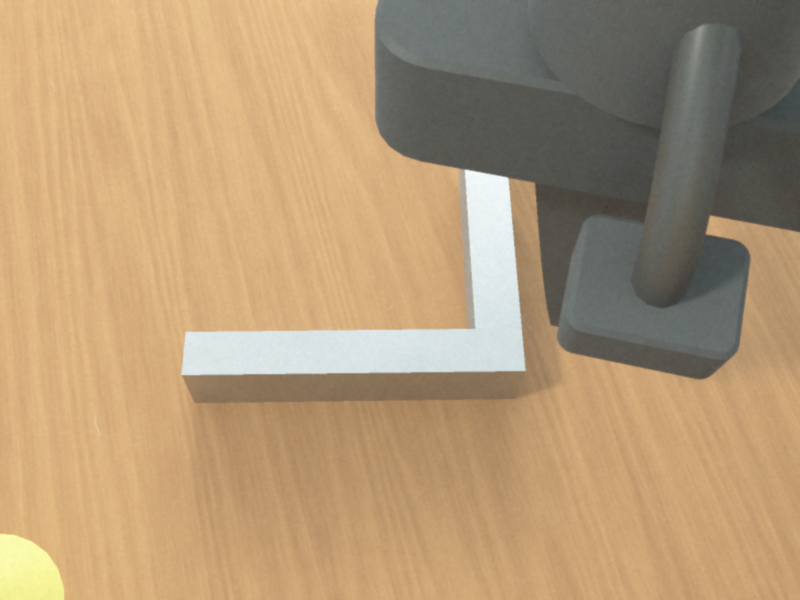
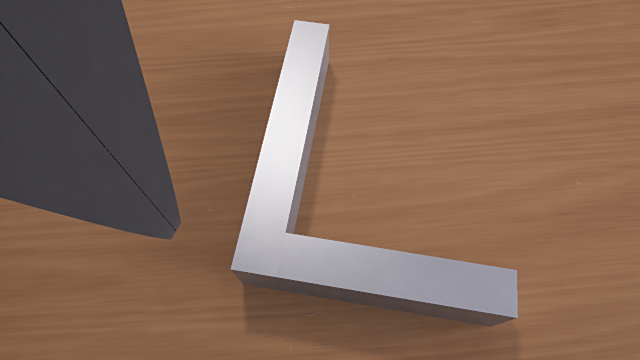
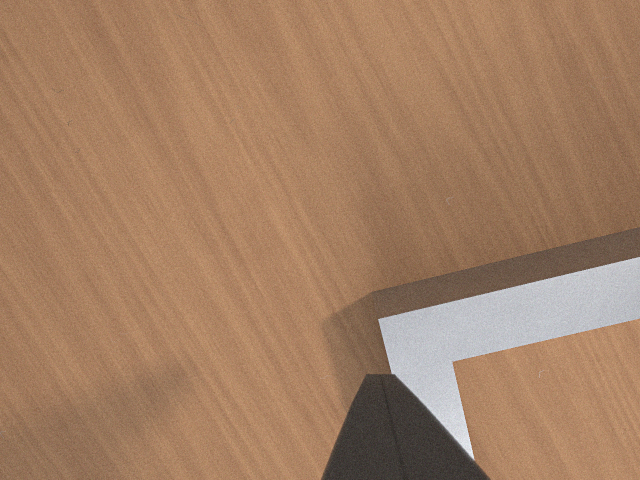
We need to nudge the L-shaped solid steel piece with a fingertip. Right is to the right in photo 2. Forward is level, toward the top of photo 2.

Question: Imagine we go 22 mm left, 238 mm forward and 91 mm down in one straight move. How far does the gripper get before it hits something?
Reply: All the way
